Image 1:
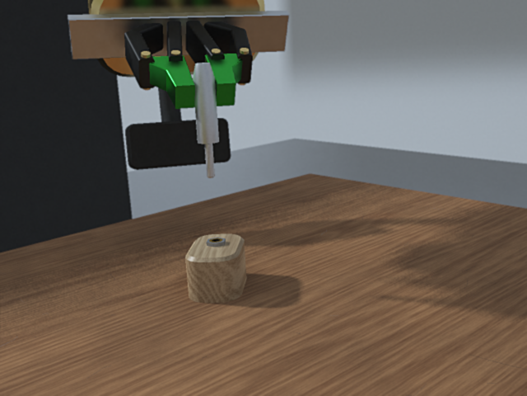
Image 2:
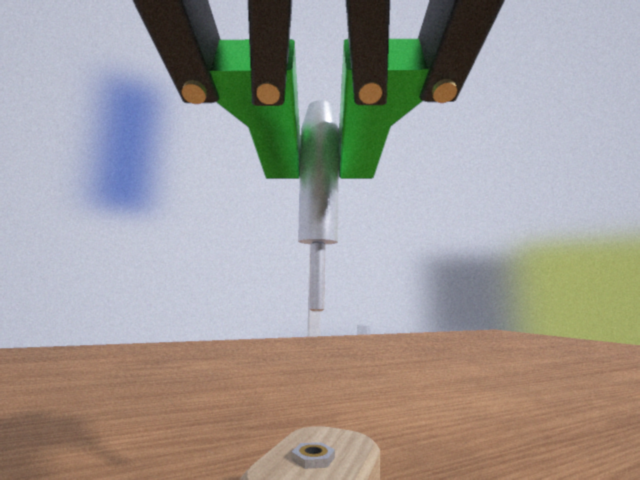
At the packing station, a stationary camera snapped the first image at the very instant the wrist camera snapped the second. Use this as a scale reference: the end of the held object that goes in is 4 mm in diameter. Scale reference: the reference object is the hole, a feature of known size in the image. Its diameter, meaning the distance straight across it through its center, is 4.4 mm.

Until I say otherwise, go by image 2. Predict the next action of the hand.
It's lined up and straight, so push it straight in.
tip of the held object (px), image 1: [210, 177]
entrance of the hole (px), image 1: [215, 240]
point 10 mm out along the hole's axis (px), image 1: [214, 221]
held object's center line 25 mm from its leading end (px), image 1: [207, 128]
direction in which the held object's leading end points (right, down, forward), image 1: [0.05, 0.97, 0.24]
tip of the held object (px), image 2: [316, 311]
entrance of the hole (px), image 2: [313, 450]
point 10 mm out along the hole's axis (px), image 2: [314, 406]
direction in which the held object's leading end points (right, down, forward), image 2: [-0.02, 0.99, -0.15]
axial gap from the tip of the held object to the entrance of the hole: 33.2 mm
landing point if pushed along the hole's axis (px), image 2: [314, 450]
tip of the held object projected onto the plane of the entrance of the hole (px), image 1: [215, 240]
